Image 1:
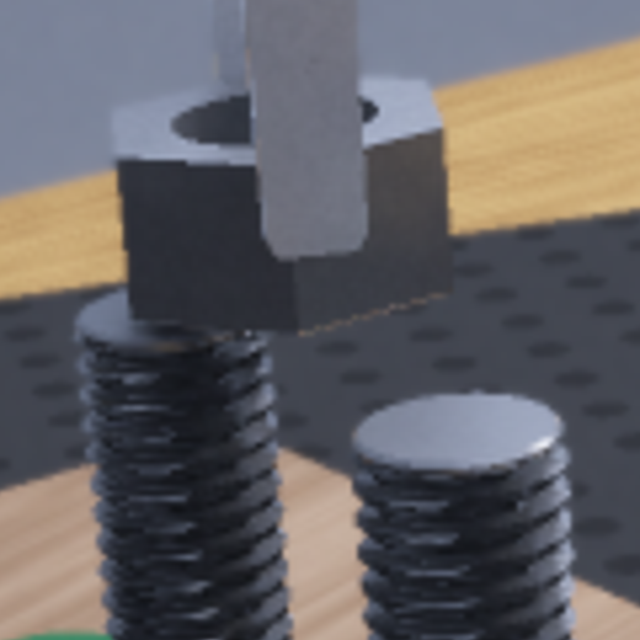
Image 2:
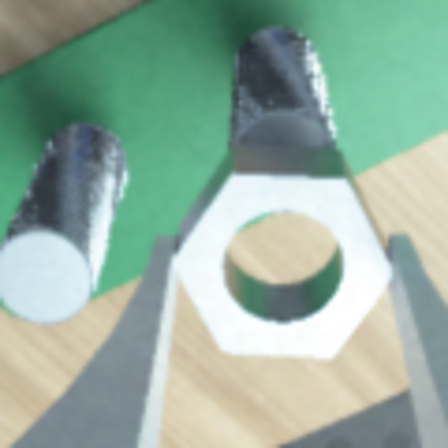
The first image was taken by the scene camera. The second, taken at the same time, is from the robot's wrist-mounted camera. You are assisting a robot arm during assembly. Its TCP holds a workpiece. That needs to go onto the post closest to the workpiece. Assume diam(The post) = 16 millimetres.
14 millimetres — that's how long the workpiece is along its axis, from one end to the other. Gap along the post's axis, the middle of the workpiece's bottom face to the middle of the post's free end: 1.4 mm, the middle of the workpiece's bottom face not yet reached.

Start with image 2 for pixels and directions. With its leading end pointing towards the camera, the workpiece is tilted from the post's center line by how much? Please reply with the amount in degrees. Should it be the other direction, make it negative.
0
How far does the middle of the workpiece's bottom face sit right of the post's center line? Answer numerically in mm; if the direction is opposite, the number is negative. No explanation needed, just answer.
-0.7
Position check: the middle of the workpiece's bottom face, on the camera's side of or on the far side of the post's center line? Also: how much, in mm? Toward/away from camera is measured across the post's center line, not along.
far side, 9.6 mm
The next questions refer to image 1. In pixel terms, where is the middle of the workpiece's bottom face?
(287,280)
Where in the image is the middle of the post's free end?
(169,309)
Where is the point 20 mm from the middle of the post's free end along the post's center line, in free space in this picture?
(147,68)
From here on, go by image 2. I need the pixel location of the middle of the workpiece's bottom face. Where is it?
(281,230)
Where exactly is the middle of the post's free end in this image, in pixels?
(282,163)
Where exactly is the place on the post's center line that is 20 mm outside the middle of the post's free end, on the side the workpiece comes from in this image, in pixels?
(286,213)
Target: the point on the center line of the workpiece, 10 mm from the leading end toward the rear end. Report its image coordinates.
(282,257)
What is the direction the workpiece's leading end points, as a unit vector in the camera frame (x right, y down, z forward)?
[0.00, -0.29, 0.96]
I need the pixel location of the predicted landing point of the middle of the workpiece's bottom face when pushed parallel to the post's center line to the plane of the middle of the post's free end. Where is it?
(281,227)
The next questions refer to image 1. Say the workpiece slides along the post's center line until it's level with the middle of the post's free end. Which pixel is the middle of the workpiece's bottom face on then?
(288,297)
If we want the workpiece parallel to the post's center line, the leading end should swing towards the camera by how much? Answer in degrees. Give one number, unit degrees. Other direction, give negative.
0
